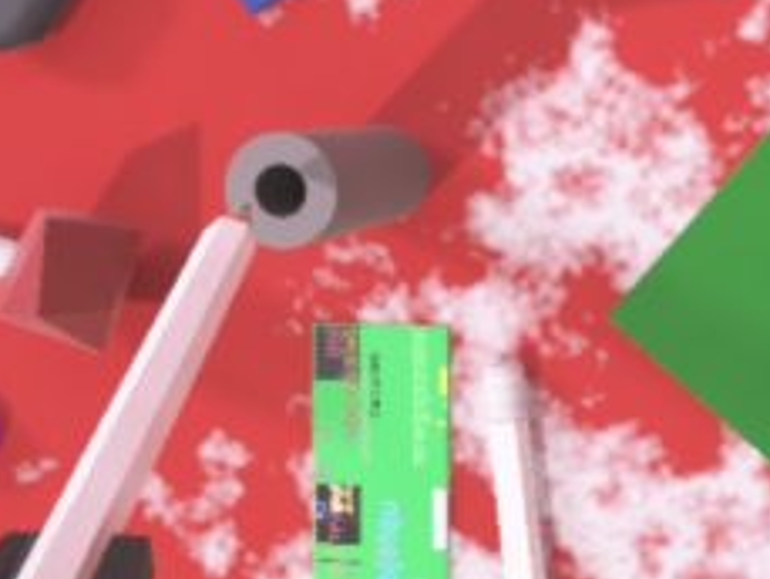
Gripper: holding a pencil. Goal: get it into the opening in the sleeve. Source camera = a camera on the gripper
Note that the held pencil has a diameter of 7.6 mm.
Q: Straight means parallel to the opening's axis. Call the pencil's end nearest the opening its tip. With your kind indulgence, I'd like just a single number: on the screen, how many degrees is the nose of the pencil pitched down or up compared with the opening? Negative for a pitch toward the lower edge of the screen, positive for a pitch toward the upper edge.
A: +23°

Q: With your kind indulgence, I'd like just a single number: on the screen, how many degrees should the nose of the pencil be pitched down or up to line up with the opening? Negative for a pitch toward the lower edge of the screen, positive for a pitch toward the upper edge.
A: -23°

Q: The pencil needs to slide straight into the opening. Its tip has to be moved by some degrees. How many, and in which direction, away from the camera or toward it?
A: 3 degrees, toward the camera.

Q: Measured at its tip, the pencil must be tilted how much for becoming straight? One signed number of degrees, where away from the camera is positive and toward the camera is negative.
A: -3°

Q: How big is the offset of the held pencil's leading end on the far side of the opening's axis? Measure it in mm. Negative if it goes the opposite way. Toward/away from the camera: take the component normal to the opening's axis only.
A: 2

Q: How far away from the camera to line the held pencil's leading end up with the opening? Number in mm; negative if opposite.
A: -2

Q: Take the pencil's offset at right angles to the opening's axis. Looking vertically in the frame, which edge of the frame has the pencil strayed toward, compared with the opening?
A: The bottom edge

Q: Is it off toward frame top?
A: No

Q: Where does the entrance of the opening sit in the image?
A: (280, 190)

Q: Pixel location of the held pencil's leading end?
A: (247, 205)

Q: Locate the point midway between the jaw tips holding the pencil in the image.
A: (83, 545)

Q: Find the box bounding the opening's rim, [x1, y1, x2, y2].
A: [254, 163, 306, 218]

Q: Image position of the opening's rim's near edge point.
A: (306, 186)

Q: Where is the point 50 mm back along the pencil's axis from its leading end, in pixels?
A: (158, 383)

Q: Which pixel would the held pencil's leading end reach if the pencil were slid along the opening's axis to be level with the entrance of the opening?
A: (269, 201)

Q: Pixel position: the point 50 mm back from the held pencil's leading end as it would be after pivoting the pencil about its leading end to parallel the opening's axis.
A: (94, 232)
